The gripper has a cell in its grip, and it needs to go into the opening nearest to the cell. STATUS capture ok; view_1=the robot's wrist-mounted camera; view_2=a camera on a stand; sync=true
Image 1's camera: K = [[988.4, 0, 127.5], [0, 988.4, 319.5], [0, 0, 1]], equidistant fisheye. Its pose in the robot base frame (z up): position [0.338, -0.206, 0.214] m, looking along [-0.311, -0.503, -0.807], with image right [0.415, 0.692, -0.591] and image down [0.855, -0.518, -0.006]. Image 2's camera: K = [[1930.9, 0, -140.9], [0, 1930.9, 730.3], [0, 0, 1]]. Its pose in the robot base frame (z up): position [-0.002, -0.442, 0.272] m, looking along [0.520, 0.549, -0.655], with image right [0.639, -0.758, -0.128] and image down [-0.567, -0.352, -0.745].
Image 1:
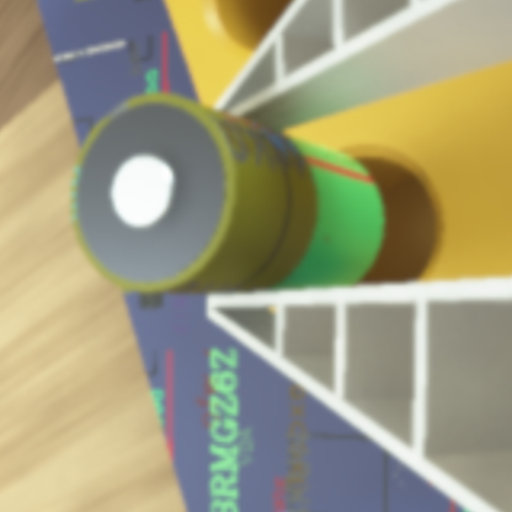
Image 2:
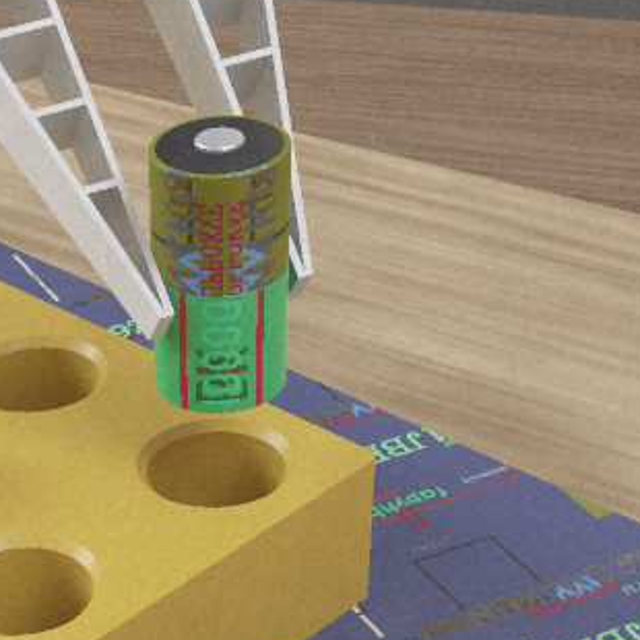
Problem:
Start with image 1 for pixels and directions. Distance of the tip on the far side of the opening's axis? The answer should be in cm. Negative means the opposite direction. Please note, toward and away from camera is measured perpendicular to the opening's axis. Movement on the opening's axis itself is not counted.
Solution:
0.1

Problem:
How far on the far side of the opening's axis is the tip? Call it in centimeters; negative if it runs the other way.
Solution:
0.1
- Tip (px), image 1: (313, 223)
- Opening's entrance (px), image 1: (362, 229)
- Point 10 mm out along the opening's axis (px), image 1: (341, 224)
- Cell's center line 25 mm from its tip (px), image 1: (242, 209)
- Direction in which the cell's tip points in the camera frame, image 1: [0.59, 0.00, 0.81]
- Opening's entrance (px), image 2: (215, 461)
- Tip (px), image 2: (219, 380)
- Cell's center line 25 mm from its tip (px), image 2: (219, 267)
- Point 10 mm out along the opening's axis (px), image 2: (215, 420)
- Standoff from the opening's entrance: 2.0 cm
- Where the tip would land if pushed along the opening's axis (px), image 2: (220, 462)
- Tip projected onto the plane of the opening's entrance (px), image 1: (358, 233)
